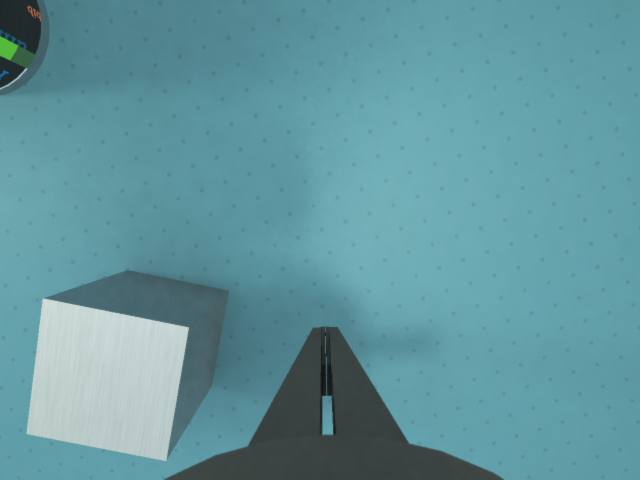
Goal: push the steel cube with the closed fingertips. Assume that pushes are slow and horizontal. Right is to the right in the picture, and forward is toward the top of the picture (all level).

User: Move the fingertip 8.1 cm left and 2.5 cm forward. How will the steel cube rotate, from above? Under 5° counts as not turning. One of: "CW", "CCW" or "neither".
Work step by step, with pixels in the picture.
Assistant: The push goes from [325, 338] to [156, 287].
In the picture, it goes mostly left.
The center of mass is at [143, 350]. Projected to the push's height, it's at [158, 338].
The push's line passes above the center of mass.
Pushing left, above the center of mass, turns it counterclockwise.
Answer: CCW

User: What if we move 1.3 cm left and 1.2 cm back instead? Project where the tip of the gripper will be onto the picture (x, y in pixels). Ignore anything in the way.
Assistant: [298, 361]

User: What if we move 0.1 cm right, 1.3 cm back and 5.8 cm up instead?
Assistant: [331, 449]
